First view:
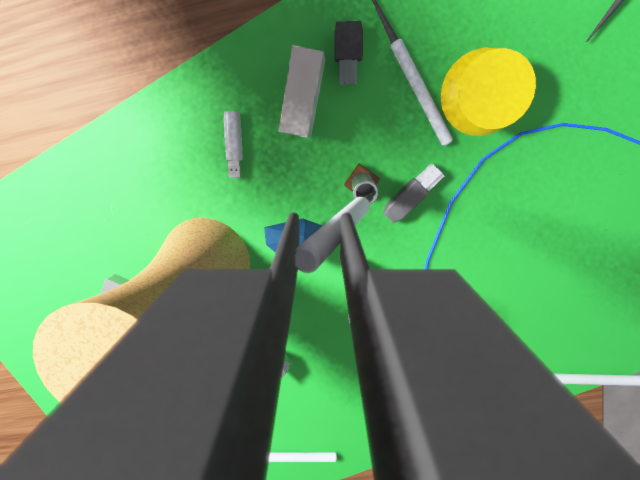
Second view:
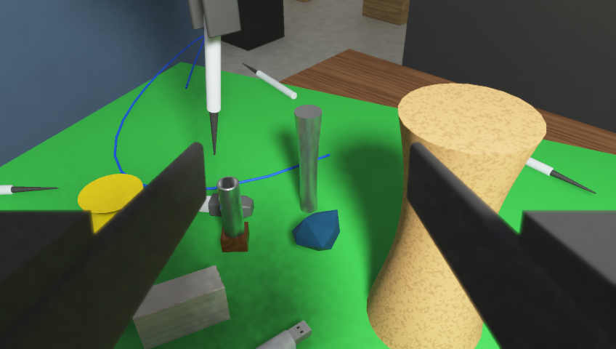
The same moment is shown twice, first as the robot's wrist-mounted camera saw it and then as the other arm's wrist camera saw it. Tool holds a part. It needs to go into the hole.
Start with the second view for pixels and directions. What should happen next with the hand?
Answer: Swing the part's back end 5 deg to the left and 13 deg further from the camera, pivoting on its leading end. Shift the part 6 mm to the right. Then push it straight in.
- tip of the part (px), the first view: [375, 191]
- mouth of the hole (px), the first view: [365, 193]
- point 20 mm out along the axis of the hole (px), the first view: [368, 199]
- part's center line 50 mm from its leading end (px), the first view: [355, 211]
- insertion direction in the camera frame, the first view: [0.06, -0.29, 0.96]
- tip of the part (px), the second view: [214, 154]
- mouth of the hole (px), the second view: [227, 182]
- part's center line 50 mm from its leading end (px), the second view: [213, 90]
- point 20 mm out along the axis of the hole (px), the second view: [224, 157]
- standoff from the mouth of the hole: 22 mm
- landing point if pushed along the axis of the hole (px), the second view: [218, 182]
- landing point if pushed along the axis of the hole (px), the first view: [372, 185]
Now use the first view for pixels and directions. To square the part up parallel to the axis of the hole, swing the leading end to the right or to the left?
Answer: left
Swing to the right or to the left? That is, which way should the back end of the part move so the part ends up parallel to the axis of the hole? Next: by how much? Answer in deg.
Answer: right, 14 deg
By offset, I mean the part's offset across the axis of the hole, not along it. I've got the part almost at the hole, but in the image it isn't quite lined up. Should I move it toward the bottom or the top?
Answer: bottom
